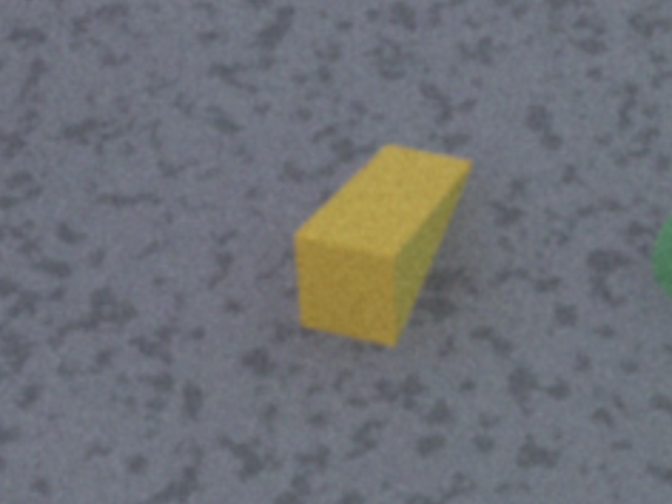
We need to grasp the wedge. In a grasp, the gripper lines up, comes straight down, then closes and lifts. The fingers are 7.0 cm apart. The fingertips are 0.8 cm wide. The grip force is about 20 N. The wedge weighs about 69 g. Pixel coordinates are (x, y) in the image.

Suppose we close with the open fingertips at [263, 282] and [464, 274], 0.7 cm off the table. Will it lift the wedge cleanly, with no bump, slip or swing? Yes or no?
Yes
